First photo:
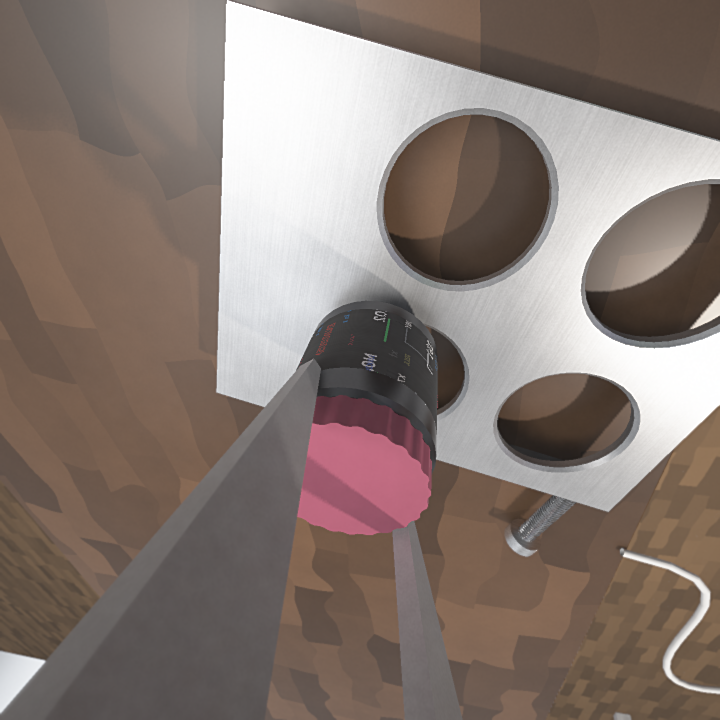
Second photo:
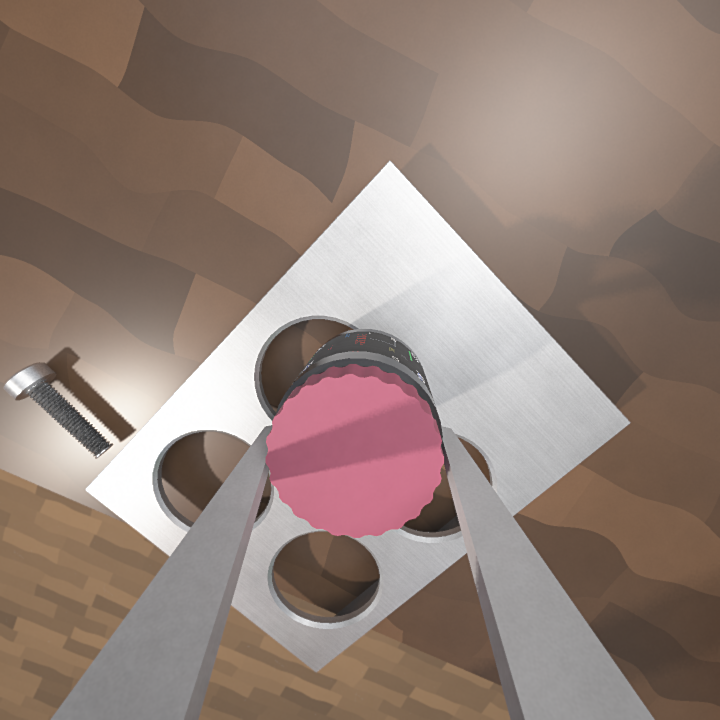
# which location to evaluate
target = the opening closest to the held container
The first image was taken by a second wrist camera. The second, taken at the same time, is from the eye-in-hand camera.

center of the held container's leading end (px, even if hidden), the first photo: (373, 355)
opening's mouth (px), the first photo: (400, 377)
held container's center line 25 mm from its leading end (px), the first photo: (365, 389)
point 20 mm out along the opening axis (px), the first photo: (396, 403)
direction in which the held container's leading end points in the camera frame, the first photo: [0.16, -0.58, 0.80]
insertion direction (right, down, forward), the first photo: [0.18, -0.56, 0.81]
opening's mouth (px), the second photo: (319, 381)
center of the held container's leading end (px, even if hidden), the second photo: (365, 387)
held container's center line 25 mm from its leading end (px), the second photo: (362, 406)
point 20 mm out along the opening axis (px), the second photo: (314, 393)
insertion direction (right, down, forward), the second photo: [0.03, -0.24, 0.97]
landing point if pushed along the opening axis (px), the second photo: (365, 381)
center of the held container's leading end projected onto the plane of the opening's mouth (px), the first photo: (377, 342)
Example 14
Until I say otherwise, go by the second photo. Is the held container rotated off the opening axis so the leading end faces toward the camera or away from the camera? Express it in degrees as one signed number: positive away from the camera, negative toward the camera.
-1
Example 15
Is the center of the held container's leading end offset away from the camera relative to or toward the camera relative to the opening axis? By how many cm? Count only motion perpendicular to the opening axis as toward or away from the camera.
toward, 0.56 cm
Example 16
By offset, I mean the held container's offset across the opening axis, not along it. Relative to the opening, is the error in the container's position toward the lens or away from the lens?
Toward the lens
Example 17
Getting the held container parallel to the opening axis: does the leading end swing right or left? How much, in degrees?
left, 2°
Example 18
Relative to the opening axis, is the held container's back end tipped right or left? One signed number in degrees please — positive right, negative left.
-2
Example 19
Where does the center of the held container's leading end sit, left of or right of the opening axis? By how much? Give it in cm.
right, 2.26 cm
